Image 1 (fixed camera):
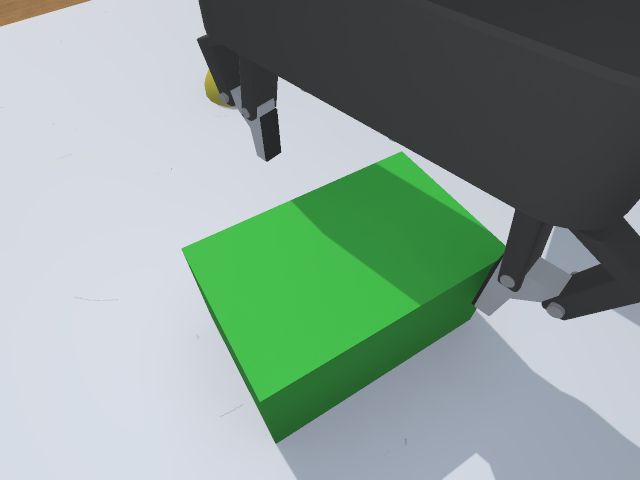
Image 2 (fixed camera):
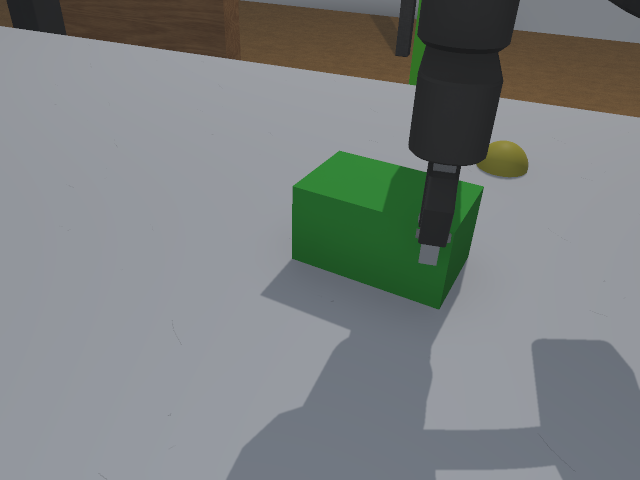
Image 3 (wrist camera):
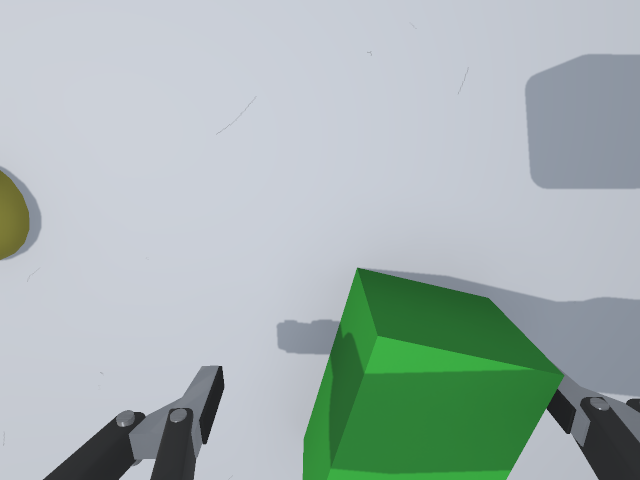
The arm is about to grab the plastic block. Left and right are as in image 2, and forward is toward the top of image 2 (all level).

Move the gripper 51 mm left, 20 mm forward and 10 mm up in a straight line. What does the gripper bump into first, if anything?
Nothing
